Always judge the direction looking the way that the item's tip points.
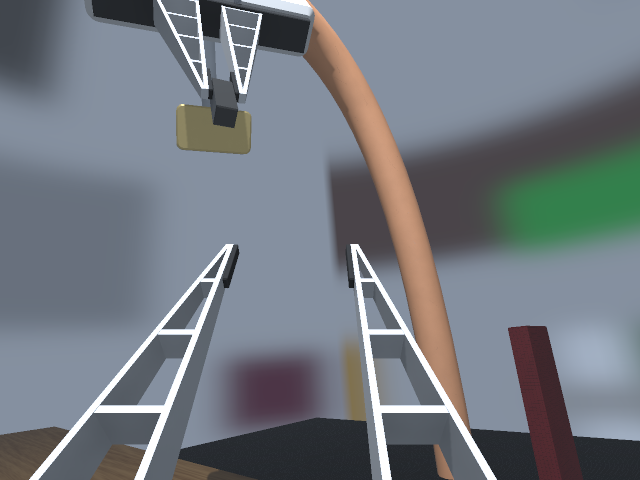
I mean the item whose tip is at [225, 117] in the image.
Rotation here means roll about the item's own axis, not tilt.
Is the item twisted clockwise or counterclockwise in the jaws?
counterclockwise
